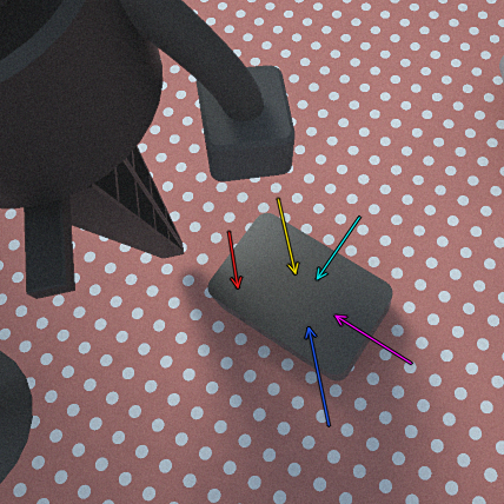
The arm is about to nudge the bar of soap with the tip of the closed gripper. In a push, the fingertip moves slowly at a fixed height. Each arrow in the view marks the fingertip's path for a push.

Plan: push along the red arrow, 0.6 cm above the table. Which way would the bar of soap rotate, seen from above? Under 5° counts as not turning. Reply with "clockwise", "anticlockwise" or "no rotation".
anticlockwise
